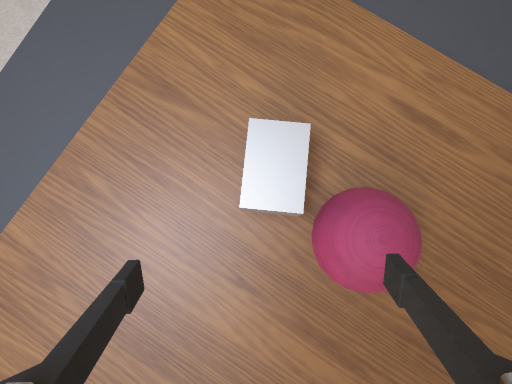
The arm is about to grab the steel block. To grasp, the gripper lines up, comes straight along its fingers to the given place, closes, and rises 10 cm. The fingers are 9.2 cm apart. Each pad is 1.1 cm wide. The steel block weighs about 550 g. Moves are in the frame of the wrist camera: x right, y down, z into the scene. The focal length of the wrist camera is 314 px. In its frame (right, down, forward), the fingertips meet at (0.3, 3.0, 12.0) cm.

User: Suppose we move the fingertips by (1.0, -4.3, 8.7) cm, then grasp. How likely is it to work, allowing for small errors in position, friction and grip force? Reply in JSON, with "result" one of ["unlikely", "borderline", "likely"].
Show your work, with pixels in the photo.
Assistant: Open fingertips: (205, 174) and (345, 170)
Their height above the table: 2.2 cm
Way in: clear.
The fingers overlap it by 1.2 cm from their tips.
Width at the pads: 4.1 cm
Once gripped, the pads press on it about 5° from head-on.
Weight: about 550 g
Center of mass: (274, 169)
The pads can hold that.
Answer: {"result": "likely"}

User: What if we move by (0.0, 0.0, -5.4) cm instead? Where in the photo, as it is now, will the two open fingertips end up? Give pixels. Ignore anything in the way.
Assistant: (51, 341) and (490, 332)

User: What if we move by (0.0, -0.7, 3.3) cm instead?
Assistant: (166, 241) and (355, 237)

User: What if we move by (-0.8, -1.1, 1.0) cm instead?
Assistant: (132, 243) and (355, 237)

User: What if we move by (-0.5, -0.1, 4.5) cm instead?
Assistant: (164, 250) and (340, 245)

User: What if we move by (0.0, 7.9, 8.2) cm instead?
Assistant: (188, 364) and (331, 361)

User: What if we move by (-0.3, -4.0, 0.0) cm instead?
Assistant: (133, 169) and (375, 162)

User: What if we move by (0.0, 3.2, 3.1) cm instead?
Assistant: (165, 323) and (357, 319)

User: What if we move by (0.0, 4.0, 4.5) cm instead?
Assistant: (173, 327) and (348, 323)
